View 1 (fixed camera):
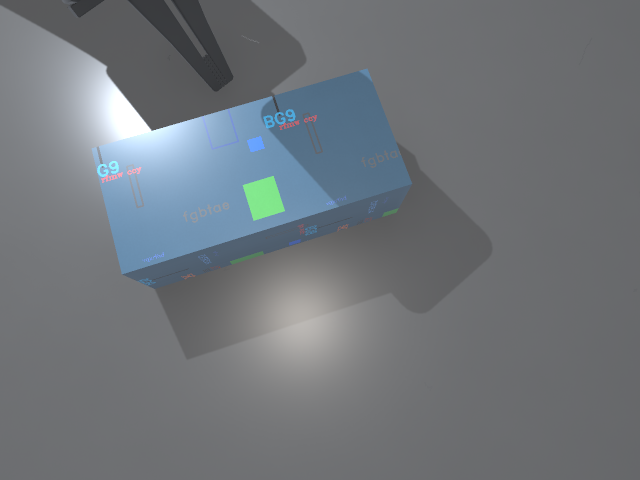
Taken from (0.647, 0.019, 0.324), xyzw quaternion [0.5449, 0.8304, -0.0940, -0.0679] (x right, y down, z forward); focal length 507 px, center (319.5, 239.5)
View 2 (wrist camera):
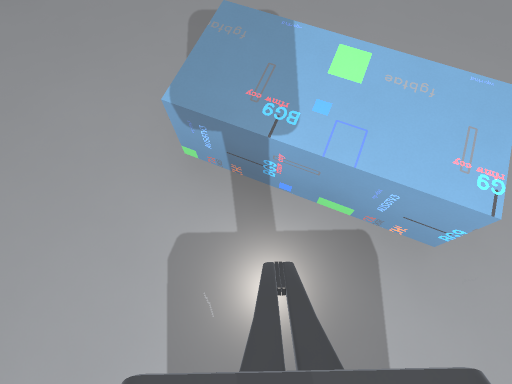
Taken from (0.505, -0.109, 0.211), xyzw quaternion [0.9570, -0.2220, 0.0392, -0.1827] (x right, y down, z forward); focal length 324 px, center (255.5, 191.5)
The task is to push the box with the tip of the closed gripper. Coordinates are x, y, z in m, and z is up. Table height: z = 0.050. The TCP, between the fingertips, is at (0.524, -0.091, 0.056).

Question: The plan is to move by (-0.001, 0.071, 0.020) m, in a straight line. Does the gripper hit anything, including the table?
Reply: Yes.

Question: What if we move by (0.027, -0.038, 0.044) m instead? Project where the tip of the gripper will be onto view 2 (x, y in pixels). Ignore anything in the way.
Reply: (417, 313)

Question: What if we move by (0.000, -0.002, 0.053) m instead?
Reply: (291, 245)

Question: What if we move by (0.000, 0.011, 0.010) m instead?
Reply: (268, 239)

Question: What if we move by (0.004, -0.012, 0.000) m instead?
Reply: (298, 285)
